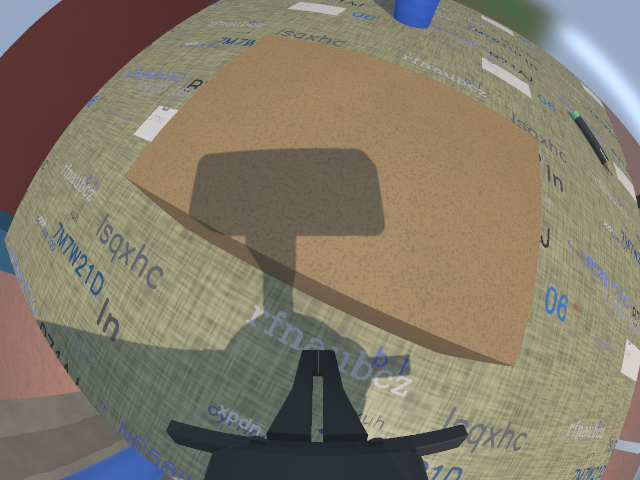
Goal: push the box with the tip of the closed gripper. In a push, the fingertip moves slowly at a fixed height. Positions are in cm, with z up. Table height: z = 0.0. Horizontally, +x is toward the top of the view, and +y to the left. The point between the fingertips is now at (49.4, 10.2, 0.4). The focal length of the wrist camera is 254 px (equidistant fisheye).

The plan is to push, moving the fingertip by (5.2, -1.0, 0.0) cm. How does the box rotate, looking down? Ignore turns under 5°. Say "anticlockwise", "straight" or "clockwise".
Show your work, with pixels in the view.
The push goes from (318, 352) to (338, 248).
In the view, it goes mostly up.
The center of mass is at (355, 175). Projected to the push's height, it's at (349, 199).
The push's line passes through the center of mass.
Pushing up, through the center of mass, slides it with almost no turn.
Answer: straight
